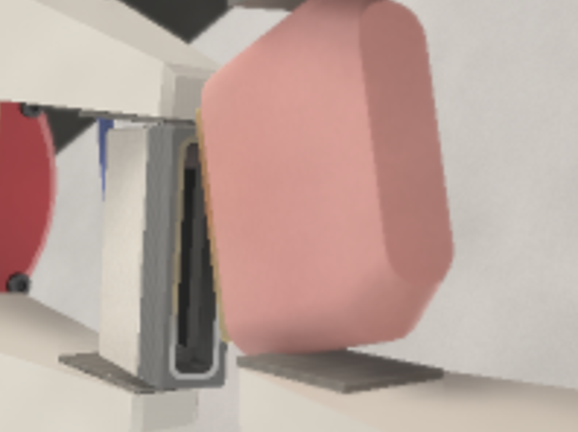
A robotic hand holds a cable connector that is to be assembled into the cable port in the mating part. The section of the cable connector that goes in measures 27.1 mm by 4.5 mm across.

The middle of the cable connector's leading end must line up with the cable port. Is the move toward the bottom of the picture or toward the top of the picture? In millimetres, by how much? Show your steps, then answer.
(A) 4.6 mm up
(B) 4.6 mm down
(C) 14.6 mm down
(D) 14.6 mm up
Leading end at (224, 224), cable port at (199, 259)
Gap along the axis ≈ 6.1 mm
Pushed straight in, it lands at (203, 221)
Its miss has a component of 38.8 px toward the top of the picture
Scale that way ≈ 8.38 px/mm
Offset = 38.8 / 8.38 = 4.6 mm
=> B
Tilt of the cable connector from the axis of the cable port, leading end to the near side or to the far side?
far side
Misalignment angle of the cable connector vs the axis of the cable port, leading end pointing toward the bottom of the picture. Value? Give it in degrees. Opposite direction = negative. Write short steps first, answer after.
Leading end at (224, 224)
30 mm back along its center line: (366, 159)
If it were straight, that would be at (369, 244)
The difference has a component of 82.8 px toward the top of the picture
At about 11.49 px/mm, that's 82.8 / 11.49 = 7.2 mm
Its tail end leans asin(7.2 / 30) = 14° that way, so its leading end points toward the bottom of the picture
=> 14
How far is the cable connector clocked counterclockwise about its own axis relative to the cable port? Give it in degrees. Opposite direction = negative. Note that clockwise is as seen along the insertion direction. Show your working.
Across its leading end, its midline runs from (211, 108) to (238, 342)
Matched to the cable port, that would run from (218, 108) to (230, 342)
So it's rolled about 4° counterclockwise
=> 4
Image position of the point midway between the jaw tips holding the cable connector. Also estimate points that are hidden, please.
(278, 183)
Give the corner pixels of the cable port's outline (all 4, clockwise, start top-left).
(185, 141), (224, 144), (212, 372), (174, 374)
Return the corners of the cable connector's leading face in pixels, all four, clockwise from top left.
(193, 107), (228, 108), (255, 340), (220, 343)
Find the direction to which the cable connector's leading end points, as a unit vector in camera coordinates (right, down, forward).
[-0.40, 0.11, 0.91]
